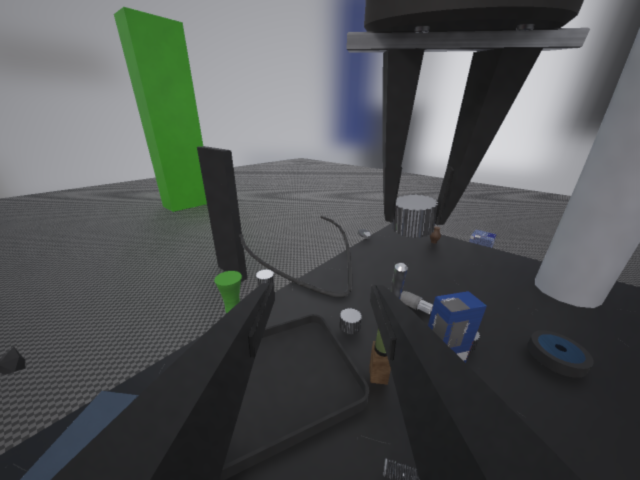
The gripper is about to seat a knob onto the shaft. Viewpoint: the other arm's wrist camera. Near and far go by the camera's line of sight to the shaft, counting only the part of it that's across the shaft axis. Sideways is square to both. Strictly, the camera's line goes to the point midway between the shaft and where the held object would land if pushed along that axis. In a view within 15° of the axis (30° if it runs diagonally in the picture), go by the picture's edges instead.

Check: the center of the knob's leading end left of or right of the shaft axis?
Right
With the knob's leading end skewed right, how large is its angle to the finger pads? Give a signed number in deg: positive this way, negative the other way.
5.5
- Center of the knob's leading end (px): (412, 228)
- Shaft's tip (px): (401, 265)
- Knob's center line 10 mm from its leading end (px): (414, 213)
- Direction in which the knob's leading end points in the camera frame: [0.09, 0.87, 0.49]
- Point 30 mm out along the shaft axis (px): (410, 227)
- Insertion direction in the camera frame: [0.00, 0.83, 0.56]
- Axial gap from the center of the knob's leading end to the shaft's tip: 30 mm
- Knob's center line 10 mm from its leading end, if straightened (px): (415, 213)
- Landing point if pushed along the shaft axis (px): (403, 265)
